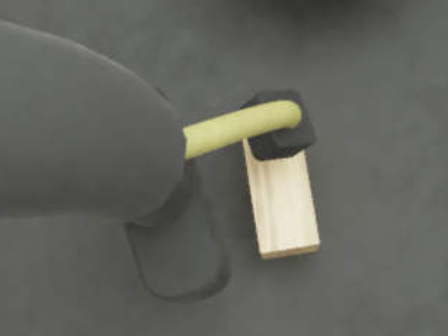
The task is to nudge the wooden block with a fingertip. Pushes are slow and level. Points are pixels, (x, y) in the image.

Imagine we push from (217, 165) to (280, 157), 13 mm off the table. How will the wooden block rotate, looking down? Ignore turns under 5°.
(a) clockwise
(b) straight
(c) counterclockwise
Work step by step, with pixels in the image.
In the image, it goes mostly right.
The center of mass is at (278, 182).
The push's line passes above the center of mass.
Pushing right, above the center of mass, turns it clockwise.
Answer: a
